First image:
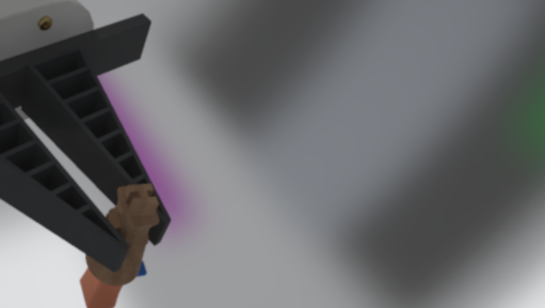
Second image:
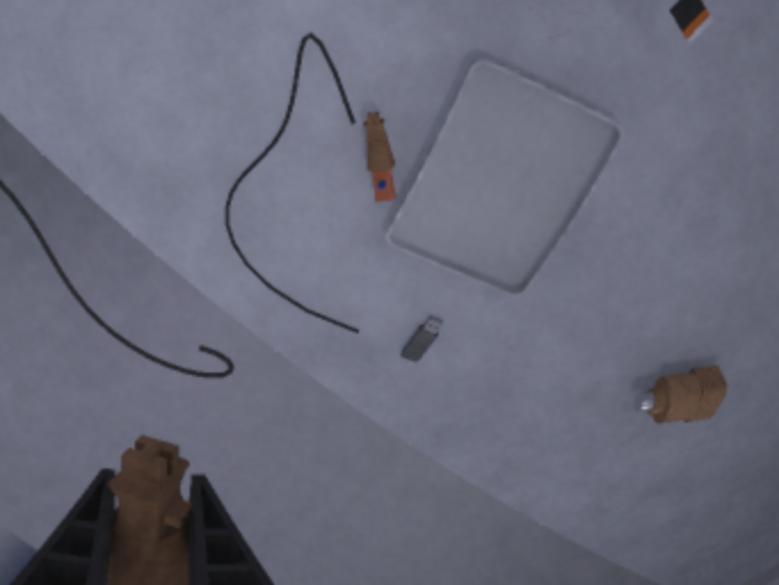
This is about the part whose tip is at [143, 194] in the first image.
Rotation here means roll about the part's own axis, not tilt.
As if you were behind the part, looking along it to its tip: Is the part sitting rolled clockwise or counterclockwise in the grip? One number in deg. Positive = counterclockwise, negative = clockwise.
25
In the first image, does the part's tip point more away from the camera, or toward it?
toward
